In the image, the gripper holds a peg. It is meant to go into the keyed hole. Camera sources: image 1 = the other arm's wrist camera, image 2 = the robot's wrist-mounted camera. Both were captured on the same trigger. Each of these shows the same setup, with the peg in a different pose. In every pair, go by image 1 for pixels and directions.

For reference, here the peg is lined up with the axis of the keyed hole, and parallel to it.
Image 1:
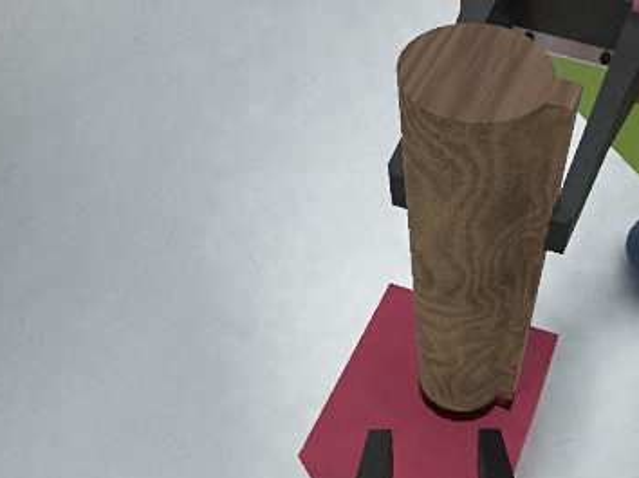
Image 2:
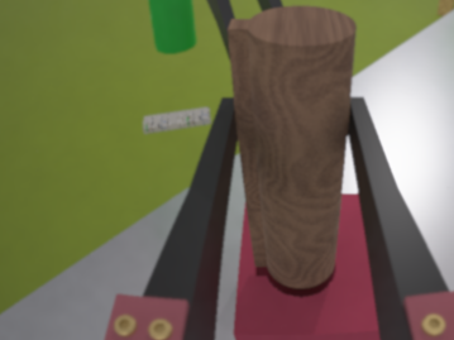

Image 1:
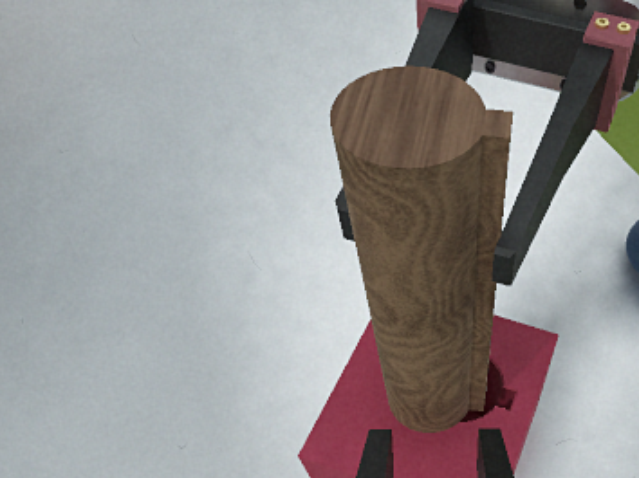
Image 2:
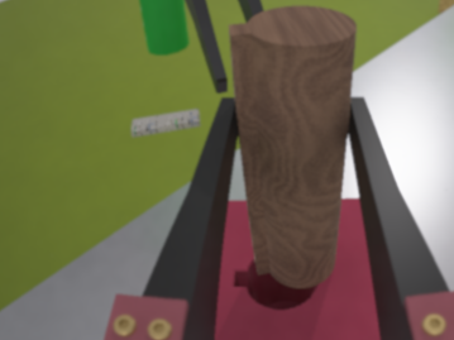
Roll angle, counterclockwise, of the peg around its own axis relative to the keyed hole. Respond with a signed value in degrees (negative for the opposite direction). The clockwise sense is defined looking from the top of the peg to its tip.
13
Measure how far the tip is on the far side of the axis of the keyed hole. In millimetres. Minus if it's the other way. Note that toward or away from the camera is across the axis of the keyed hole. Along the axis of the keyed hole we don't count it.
-7.5
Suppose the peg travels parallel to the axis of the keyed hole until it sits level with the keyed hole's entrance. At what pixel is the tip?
(430, 396)
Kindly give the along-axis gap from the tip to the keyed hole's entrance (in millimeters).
0.8 mm

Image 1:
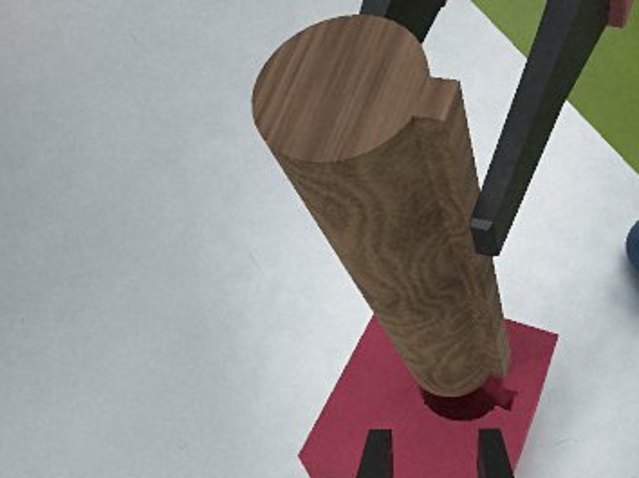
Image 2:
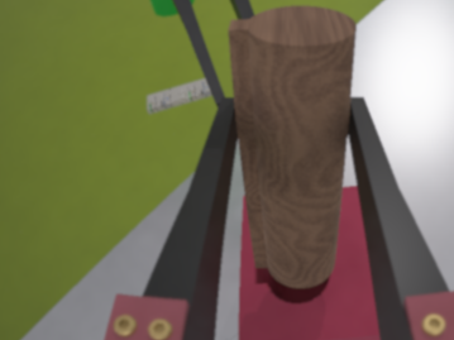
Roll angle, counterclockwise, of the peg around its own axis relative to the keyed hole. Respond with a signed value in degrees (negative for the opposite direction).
2
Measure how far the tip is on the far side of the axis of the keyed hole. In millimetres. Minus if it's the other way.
1.3
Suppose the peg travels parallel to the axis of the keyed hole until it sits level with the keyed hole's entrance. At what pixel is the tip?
(451, 380)
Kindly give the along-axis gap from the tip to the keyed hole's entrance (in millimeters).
21.8 mm

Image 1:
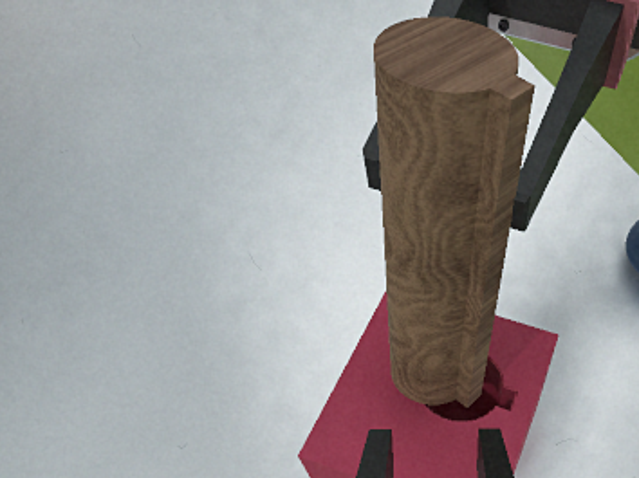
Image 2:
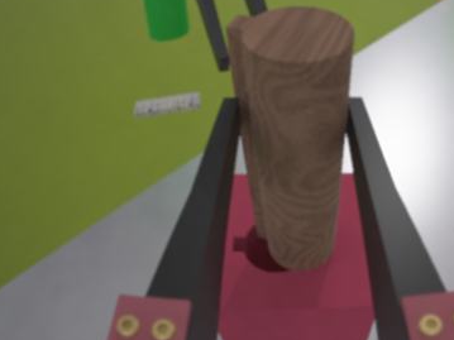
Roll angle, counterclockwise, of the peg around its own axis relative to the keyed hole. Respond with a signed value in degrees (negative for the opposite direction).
-20
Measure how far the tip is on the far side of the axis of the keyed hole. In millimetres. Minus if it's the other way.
5.6
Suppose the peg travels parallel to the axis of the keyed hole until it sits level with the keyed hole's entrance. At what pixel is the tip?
(432, 373)
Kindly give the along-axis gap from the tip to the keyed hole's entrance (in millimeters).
2.2 mm

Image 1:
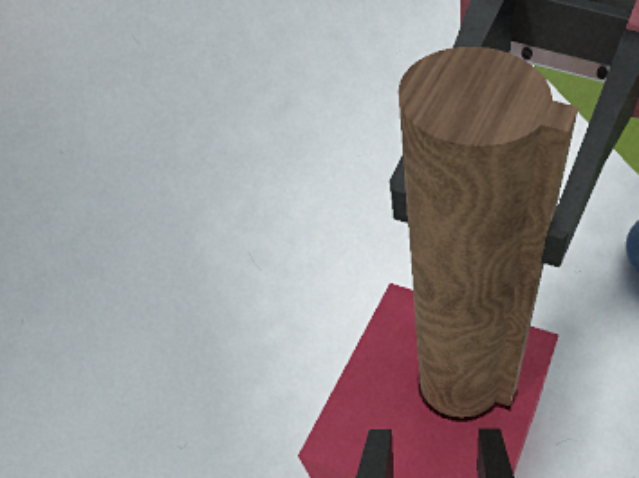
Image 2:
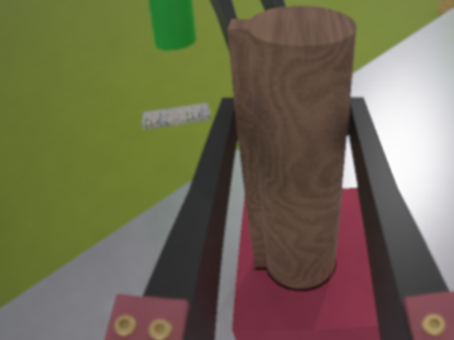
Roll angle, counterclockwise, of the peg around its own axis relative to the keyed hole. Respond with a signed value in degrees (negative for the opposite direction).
0
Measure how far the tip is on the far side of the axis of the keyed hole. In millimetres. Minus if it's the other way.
0.0
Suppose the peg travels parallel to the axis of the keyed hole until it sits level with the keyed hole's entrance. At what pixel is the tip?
(461, 383)
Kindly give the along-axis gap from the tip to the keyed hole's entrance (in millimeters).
2.4 mm
